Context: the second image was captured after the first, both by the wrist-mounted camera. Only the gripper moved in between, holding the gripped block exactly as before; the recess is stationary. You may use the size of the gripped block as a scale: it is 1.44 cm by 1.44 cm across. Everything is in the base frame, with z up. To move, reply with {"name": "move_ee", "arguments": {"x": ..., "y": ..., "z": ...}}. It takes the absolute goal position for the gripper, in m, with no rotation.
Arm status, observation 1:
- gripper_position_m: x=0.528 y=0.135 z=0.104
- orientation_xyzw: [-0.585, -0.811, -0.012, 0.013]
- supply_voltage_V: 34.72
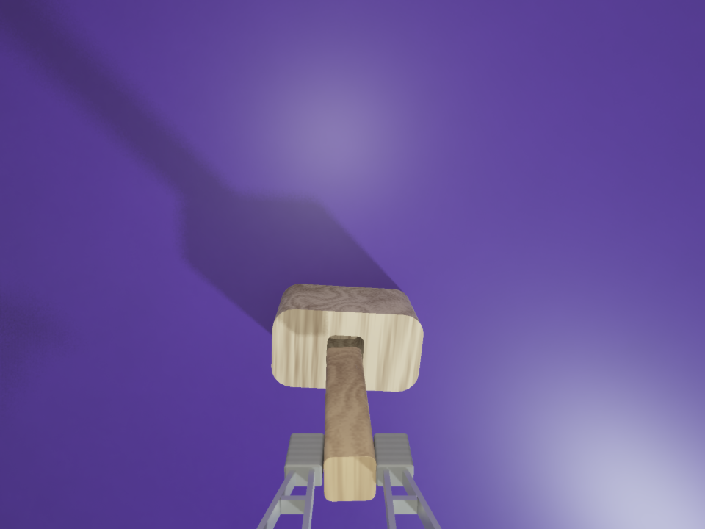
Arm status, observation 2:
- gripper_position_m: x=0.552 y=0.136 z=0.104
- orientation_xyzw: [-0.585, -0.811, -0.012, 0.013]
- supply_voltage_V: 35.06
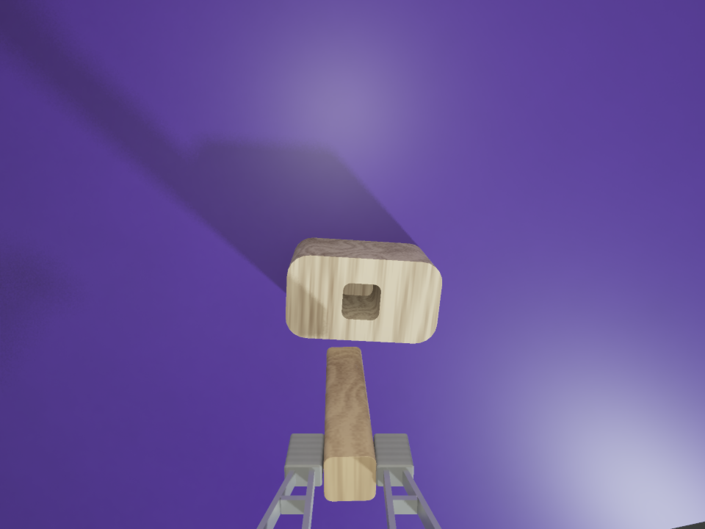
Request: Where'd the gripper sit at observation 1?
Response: x=0.528 y=0.135 z=0.104
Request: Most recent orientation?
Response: [-0.585, -0.811, -0.012, 0.013]
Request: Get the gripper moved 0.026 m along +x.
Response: {"name": "move_ee", "arguments": {"x": 0.578, "y": 0.136, "z": 0.104}}
